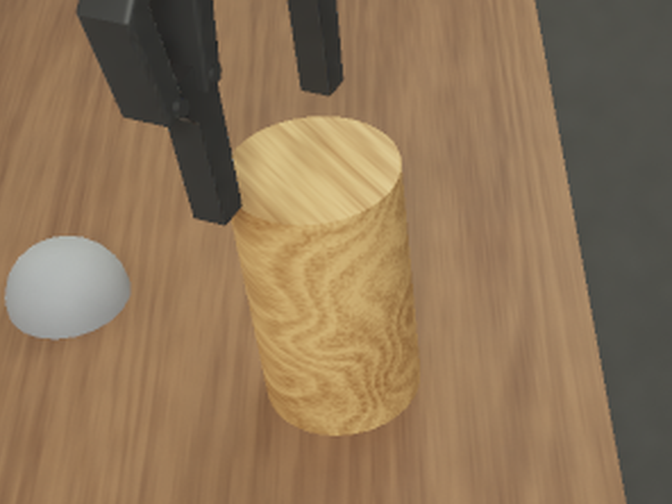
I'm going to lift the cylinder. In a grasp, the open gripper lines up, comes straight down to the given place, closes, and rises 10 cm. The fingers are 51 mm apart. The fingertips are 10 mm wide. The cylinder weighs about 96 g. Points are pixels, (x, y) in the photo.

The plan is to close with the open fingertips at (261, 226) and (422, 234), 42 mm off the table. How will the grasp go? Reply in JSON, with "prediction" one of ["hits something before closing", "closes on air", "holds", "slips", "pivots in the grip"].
{"prediction": "slips"}
